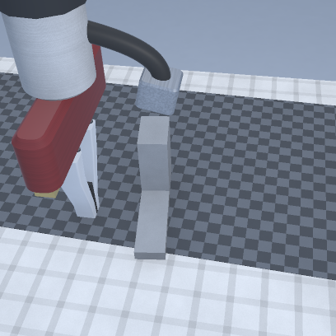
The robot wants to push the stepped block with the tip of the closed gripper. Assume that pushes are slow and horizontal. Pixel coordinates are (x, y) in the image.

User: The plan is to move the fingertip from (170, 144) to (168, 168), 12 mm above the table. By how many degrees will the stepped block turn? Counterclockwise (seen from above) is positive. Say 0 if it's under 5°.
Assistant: -10
